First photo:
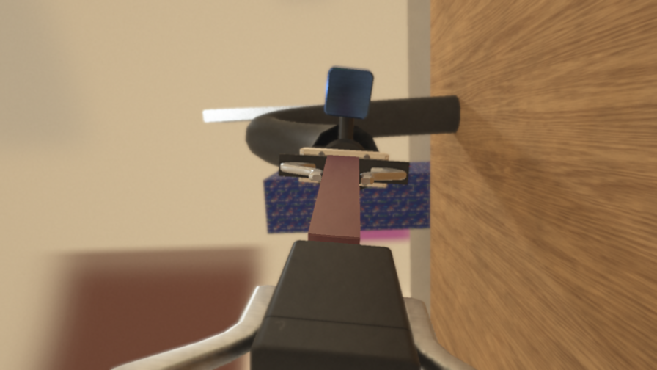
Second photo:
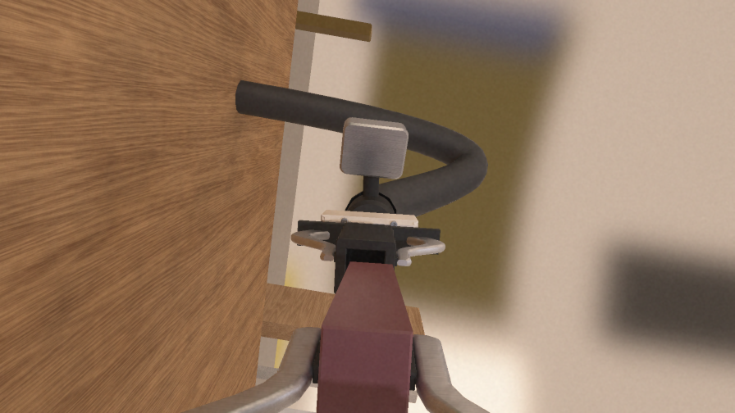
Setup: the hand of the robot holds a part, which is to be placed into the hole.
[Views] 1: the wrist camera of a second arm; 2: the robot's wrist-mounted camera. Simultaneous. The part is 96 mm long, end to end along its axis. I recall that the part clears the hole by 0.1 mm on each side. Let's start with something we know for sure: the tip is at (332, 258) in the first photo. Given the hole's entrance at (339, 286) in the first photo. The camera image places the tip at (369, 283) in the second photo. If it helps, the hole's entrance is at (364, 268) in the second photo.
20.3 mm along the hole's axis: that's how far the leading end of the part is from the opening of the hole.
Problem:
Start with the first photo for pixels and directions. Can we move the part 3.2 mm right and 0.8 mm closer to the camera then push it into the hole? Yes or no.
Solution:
No. Swing the part's back end 8° farther from the camera, pivoting on its tip. Then make that move, and push it straight in.
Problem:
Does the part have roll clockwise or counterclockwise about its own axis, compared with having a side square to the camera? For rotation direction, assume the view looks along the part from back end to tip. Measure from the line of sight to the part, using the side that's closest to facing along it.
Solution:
Clockwise
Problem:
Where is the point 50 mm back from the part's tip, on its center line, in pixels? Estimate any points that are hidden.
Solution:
(338, 201)
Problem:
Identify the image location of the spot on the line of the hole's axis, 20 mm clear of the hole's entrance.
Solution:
(341, 257)
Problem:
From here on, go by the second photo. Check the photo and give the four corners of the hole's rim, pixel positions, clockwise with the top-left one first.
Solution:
(346, 249), (385, 251), (382, 288), (344, 285)
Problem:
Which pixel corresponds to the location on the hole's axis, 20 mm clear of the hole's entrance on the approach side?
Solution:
(363, 281)
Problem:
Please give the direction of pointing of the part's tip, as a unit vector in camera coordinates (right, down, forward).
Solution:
[0.02, -0.01, 1.00]
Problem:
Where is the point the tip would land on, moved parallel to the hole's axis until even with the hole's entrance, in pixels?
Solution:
(370, 270)
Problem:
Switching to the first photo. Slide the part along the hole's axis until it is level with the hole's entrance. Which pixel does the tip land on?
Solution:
(329, 287)
